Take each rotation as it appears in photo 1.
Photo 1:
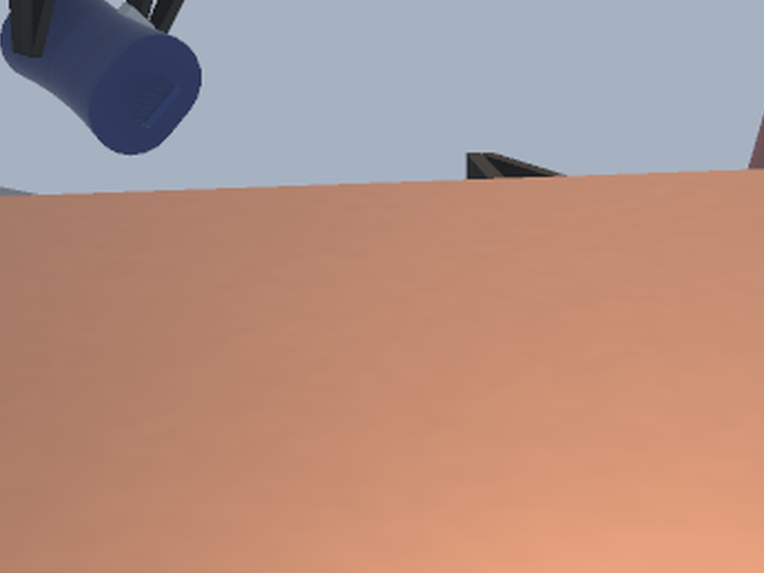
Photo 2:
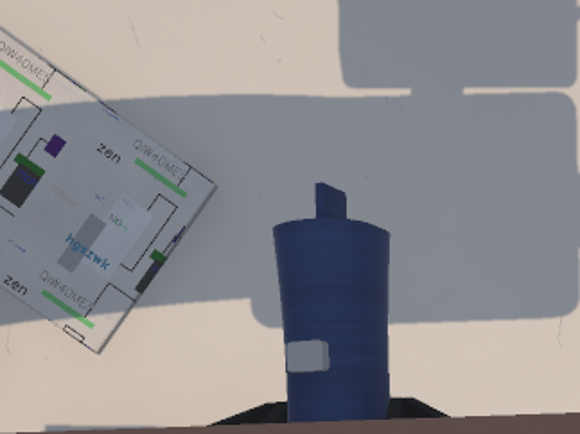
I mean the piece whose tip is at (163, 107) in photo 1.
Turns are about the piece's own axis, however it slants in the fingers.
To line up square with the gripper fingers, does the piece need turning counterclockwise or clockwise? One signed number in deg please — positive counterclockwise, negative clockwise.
+22.9

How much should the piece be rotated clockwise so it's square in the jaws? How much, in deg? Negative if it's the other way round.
-22.9

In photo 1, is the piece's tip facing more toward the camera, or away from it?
toward
